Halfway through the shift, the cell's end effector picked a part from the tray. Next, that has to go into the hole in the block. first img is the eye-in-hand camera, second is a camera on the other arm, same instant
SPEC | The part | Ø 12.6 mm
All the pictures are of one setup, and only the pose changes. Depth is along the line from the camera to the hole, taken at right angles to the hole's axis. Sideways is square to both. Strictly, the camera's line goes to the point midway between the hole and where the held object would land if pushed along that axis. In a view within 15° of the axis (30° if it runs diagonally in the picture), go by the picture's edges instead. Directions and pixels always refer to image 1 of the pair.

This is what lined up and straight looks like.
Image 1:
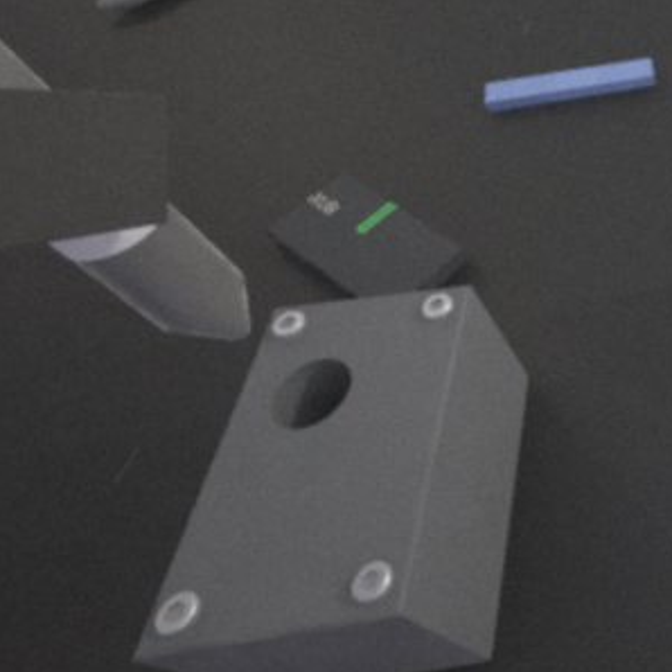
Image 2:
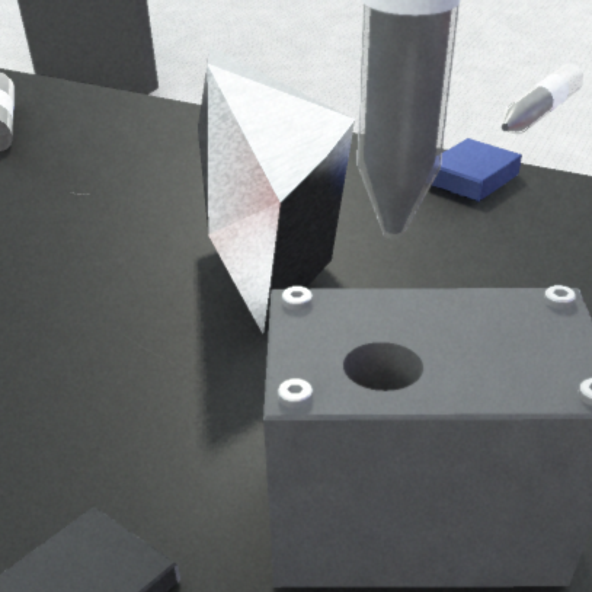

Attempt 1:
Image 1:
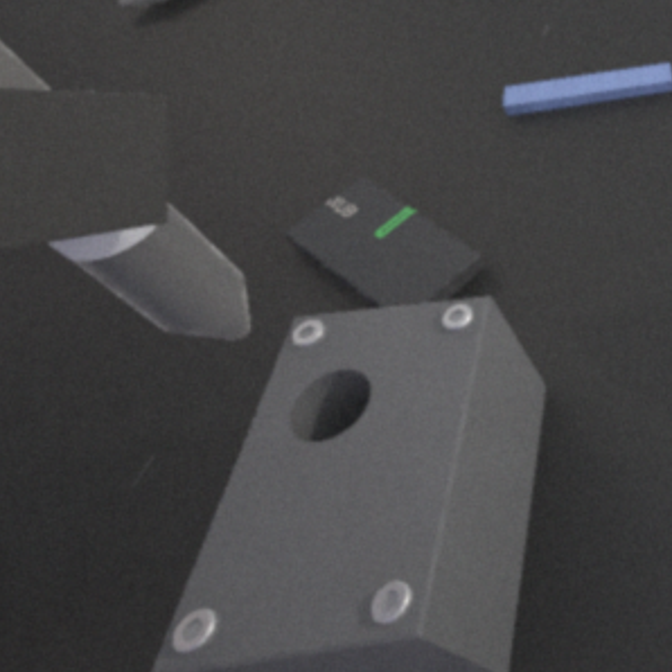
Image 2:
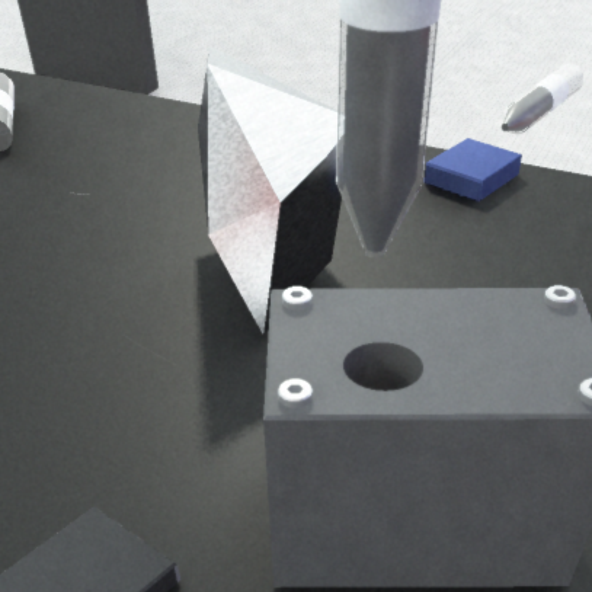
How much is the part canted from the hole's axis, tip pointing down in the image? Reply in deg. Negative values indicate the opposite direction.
0.0

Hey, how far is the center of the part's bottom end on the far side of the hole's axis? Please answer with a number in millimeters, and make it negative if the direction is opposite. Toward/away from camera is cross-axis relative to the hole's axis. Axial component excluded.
6
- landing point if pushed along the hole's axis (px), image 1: (310, 392)
